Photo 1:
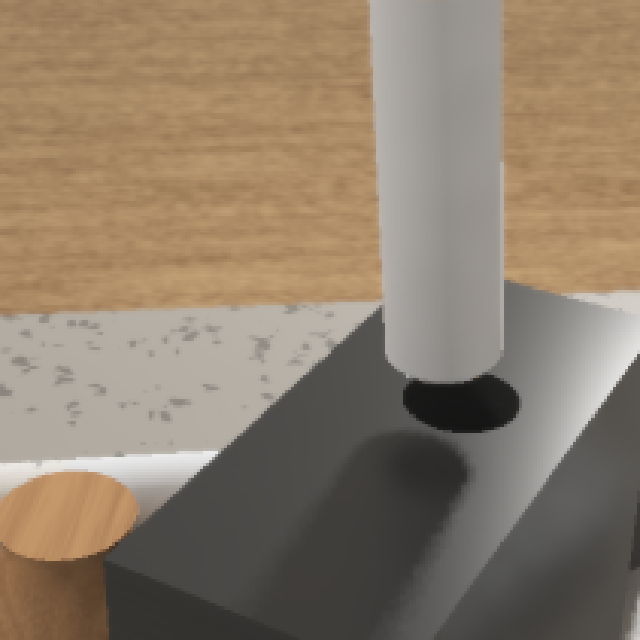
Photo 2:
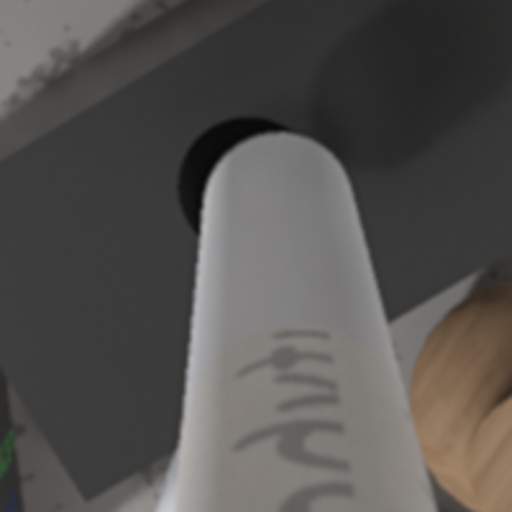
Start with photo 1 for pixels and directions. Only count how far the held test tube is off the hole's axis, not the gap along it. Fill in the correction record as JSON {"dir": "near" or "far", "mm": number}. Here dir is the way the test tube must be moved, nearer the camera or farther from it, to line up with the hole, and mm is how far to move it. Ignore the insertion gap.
{"dir": "far", "mm": 3}
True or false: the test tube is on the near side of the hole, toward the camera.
True
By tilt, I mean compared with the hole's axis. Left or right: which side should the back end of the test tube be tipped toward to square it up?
Right
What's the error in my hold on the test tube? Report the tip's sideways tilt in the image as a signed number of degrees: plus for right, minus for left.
4°
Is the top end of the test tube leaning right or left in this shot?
Left.
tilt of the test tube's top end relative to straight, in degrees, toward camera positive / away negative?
+2°
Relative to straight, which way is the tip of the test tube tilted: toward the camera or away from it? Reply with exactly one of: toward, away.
away
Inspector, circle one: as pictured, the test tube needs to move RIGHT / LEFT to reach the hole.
Right
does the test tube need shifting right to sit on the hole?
yes
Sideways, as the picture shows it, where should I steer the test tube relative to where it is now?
Further right
